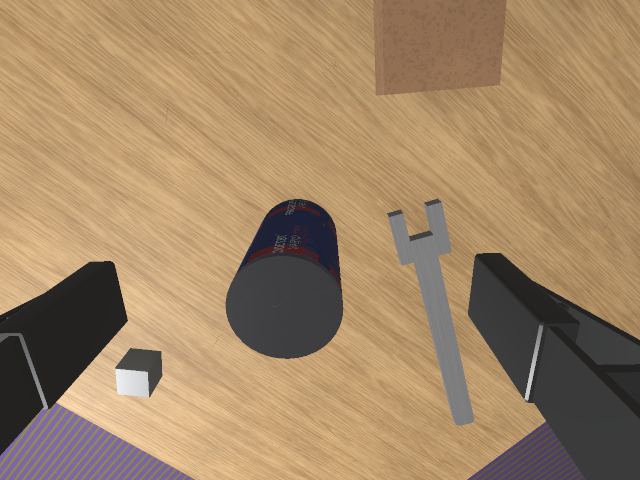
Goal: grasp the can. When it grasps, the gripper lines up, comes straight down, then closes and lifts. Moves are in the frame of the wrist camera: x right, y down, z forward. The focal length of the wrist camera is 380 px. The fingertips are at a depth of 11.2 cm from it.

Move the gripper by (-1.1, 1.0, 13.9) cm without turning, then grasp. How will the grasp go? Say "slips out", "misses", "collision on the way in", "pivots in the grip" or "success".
success

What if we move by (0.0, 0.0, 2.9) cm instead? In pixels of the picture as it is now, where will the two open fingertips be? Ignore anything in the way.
(163, 281) and (439, 275)

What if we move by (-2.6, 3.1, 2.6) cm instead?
(88, 368) and (370, 364)
